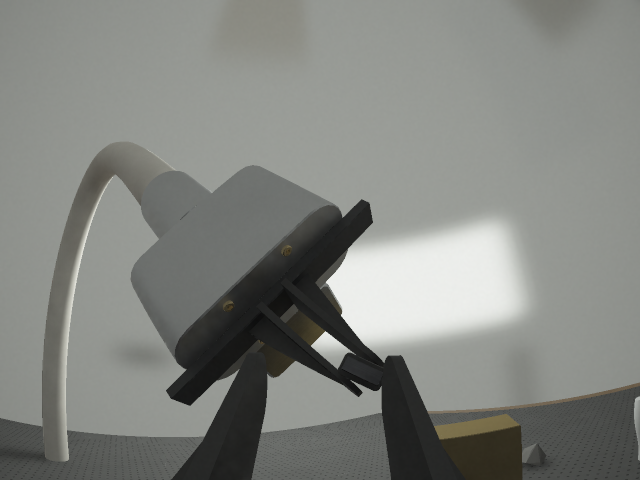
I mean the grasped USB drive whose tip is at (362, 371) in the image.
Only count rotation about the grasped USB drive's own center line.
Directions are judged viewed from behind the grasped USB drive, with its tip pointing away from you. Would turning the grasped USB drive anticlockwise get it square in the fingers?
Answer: yes
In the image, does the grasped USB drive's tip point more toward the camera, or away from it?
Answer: toward
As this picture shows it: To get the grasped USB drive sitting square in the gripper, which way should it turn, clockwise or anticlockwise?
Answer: clockwise
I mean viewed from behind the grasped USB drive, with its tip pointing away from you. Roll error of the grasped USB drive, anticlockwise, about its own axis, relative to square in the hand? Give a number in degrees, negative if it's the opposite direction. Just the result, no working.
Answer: -15
